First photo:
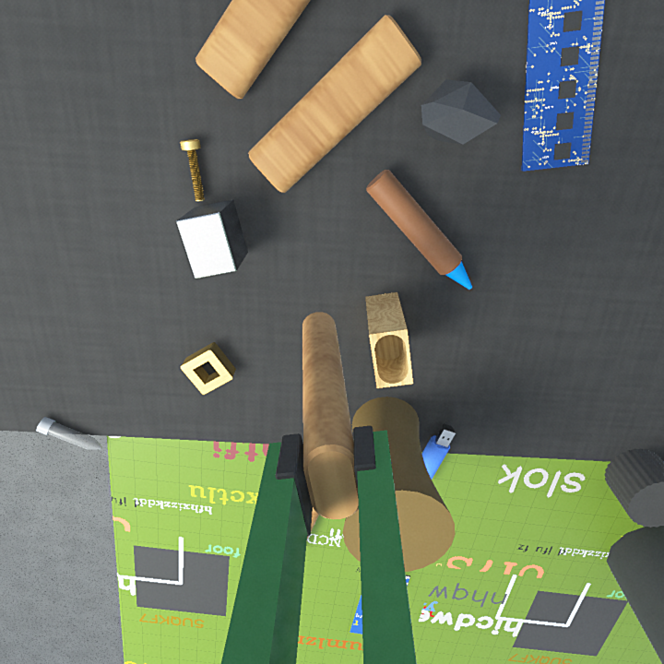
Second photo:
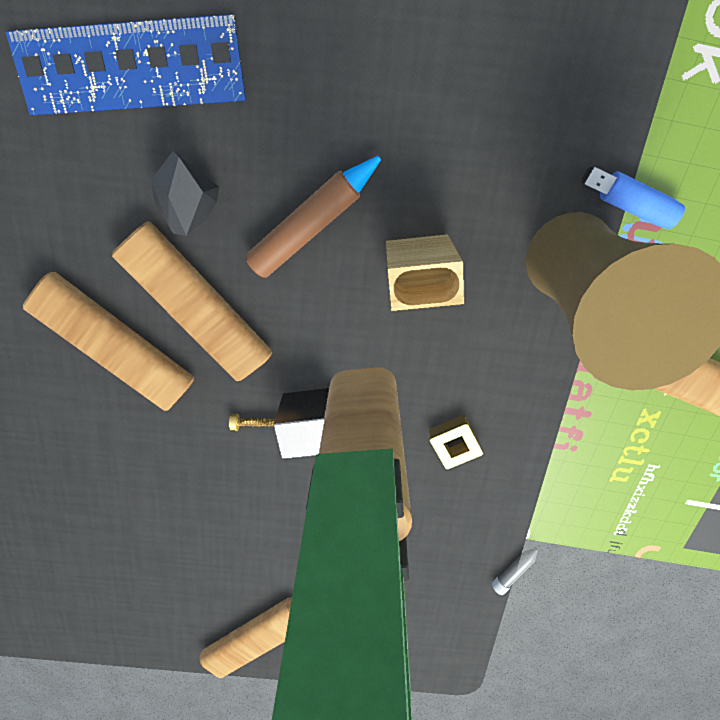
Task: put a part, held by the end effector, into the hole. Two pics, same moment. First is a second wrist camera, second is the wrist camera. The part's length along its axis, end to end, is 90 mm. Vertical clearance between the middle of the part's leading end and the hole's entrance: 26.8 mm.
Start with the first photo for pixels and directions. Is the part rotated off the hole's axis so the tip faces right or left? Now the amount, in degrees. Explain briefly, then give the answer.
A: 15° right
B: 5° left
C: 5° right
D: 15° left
Tip at (321, 338)
50 mm back along its center line: (326, 403)
If it were straight, that would be at (314, 403)
The difference has a component of 11.8 px right
At about 2.93 px/mm, that's 11.8 / 2.93 = 4.0 mm
Its back end leans asin(4.0 / 50) = 5° that way, so its tip points left
So: B
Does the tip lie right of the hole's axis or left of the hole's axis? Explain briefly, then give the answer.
Tip at (321, 338), hole at (391, 359)
Gap along the axis ≈ 26.8 mm
Pushed straight in, it lands at (323, 314)
Its miss has a component of 65.4 px left
Scale that way ≈ 2.05 px/mm
Offset = 65.4 / 2.05 = 31.9 mm
So: Left
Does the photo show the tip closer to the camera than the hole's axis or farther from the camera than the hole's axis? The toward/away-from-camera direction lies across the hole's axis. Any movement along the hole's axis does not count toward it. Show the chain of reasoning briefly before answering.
The first photo: tip at (321, 338), hole at (391, 359)
The second photo: tip at (363, 383), hole at (426, 286)
Let g be the gap along the axis, d the offset away from the first photo's camera, and s the offset to the right in the first photo
s ≈ -32.0 mm
In the first photo it looks -13.8 mm out along the axis: 0.48 g + 0.87 d + 0.12 s = -13.8
In the second photo it looks -34.7 mm across the axis (right is positive): 0.96 d + 0.29 s = -34.7
Solving: g = 27.2 mm, d = -26.5 mm
So: Closer
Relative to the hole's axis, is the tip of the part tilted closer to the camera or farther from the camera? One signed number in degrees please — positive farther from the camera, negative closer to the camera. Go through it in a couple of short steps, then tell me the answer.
If it were straight, the part would be seen about 26° from end-on
It's seen about 26° from end-on
Its back end leans 26 - 26 = 0°
So: 0
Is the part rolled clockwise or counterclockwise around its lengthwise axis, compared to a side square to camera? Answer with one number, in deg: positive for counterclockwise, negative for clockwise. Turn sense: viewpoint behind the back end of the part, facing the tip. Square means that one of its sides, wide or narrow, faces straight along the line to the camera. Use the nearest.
5
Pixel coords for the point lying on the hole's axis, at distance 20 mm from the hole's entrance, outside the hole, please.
(395, 380)
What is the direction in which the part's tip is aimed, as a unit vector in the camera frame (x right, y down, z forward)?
[-0.06, -0.43, 0.90]
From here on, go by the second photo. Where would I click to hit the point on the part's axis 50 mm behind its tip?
(361, 446)
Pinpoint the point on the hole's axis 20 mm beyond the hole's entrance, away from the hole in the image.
(430, 302)
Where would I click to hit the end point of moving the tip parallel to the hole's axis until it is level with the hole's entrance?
(364, 355)
